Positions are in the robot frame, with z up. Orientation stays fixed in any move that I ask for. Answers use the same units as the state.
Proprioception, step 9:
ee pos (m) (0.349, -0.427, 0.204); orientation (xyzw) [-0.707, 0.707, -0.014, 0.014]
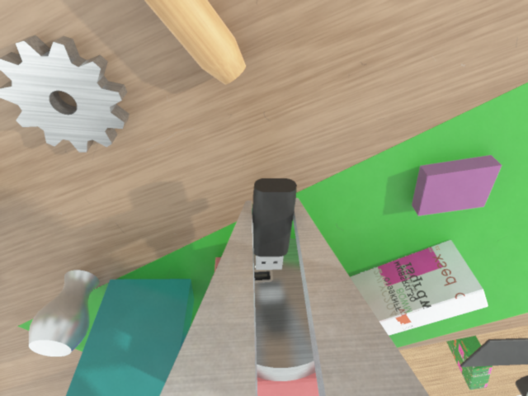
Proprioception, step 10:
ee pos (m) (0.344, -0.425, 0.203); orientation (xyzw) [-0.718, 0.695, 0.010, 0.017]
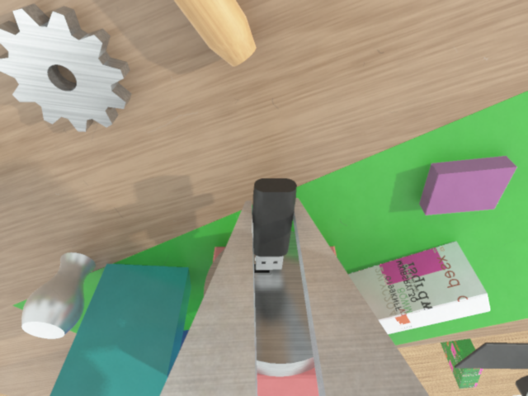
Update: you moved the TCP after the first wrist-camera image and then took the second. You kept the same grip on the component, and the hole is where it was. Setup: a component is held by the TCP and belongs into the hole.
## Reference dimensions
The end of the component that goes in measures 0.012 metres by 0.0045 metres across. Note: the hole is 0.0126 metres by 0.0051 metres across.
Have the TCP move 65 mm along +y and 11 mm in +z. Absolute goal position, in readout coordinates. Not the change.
(0.344, -0.360, 0.214)
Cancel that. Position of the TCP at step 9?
(0.349, -0.427, 0.204)
